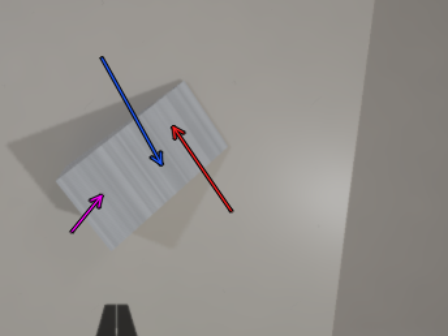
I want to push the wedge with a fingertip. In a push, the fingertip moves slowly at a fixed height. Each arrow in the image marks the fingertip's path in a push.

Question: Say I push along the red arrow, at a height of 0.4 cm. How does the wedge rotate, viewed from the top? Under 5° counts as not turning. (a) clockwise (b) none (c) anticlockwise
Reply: c

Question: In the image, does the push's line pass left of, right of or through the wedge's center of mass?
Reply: Right of it

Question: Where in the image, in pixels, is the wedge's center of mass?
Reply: (130, 172)

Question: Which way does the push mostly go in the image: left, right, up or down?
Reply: up
